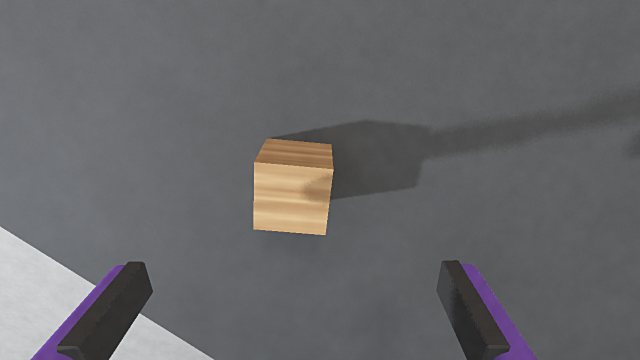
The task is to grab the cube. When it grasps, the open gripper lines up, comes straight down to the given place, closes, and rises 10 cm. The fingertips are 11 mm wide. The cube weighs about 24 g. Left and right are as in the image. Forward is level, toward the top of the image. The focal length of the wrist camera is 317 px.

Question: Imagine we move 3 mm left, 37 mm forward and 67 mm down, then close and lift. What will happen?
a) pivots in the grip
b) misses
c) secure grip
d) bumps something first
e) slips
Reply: b
